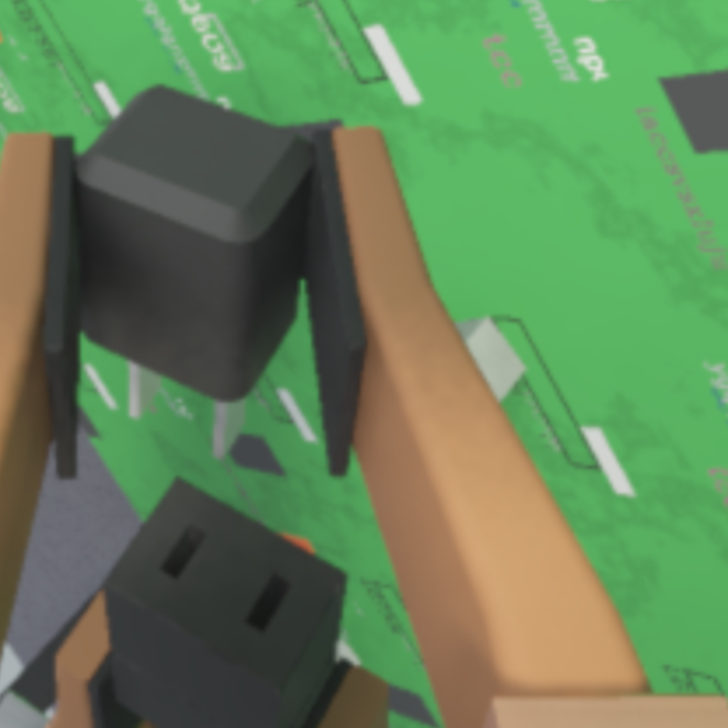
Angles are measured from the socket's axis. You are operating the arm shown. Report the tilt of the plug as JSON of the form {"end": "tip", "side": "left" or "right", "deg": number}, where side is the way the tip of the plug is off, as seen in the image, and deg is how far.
{"end": "tip", "side": "left", "deg": 2}
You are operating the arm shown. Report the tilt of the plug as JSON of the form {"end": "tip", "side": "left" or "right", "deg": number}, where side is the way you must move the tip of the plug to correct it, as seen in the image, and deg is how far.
{"end": "tip", "side": "right", "deg": 2}
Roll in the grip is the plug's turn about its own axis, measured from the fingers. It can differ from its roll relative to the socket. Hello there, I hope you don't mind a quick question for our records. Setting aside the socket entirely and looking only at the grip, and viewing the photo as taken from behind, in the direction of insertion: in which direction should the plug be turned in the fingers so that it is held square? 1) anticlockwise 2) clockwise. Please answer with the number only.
1
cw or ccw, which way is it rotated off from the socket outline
ccw
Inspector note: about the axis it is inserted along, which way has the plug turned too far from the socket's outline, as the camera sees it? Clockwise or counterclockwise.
counterclockwise
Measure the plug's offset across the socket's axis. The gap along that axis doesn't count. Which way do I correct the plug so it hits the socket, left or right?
right
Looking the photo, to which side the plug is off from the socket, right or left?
Left
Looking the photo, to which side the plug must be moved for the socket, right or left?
Right
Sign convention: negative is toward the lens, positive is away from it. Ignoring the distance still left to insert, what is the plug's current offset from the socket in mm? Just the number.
17.5
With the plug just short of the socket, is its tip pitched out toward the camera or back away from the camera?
Out toward the camera
